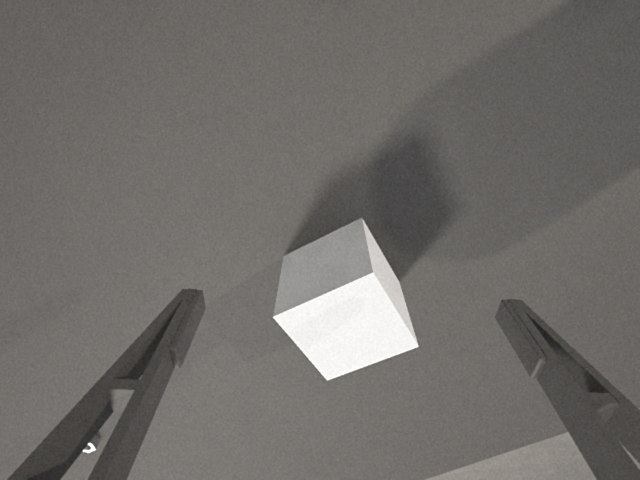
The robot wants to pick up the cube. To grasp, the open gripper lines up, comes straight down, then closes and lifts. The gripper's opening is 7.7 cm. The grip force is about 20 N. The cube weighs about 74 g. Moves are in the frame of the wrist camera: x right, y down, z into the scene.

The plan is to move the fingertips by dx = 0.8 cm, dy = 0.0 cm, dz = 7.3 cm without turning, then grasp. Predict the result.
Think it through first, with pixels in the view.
Open fingertips: (271, 272) and (436, 277)
Their height above the table: 1.4 cm
Way in: clear.
The fingers overlap it by 3.0 cm from their tips.
Width at the pads: 5.1 cm
Once gripped, the pads press on it about 15° from head-on.
Weight: about 74 g
Center of mass: (344, 297), 0.9 cm horizontally from the middle of where it's gripped
The pads can hold that.
Answer: It's held firmly, and lifts cleanly.
